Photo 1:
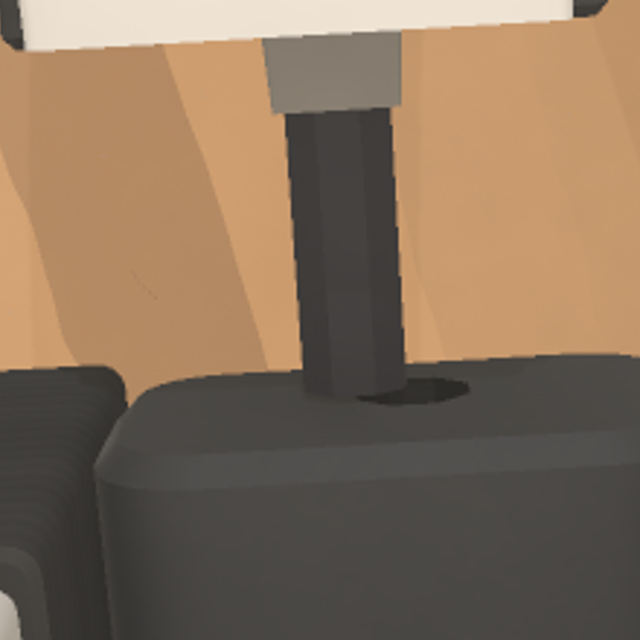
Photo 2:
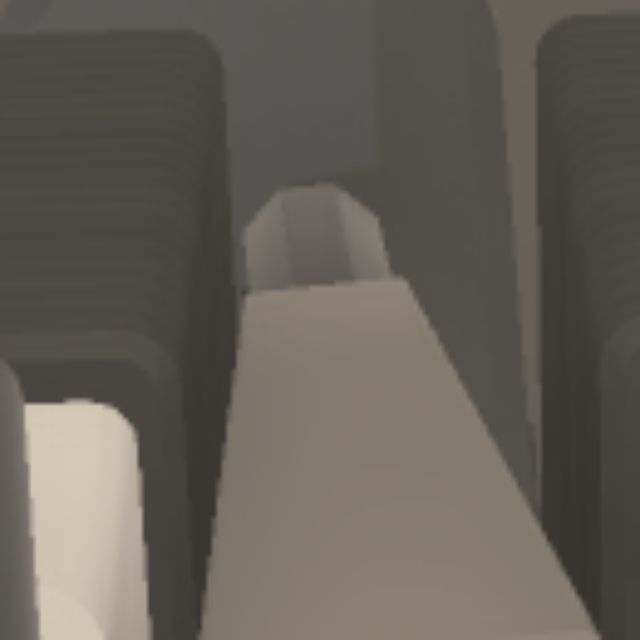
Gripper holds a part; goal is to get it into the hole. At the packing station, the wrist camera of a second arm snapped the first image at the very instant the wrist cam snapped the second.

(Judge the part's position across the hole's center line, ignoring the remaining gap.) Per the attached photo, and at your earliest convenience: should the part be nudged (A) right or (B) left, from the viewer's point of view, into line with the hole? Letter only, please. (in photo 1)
A
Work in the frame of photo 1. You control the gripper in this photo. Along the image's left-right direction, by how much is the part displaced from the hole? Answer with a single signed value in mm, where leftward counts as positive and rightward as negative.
+3 mm
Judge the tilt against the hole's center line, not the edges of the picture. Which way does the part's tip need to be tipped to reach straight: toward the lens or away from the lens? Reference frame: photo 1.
Away from the lens, by 4°.
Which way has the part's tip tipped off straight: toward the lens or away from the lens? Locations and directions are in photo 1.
Toward the lens, by 4°.
